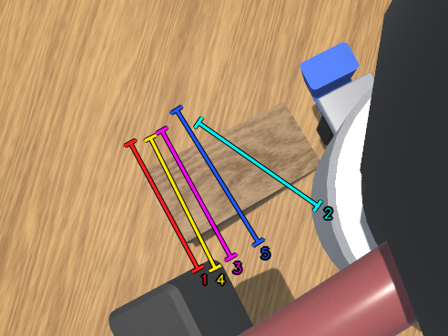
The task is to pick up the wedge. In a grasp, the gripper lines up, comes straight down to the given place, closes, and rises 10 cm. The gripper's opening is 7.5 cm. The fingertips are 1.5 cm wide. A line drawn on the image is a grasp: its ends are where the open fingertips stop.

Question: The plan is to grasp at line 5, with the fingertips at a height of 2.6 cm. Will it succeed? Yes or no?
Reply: No
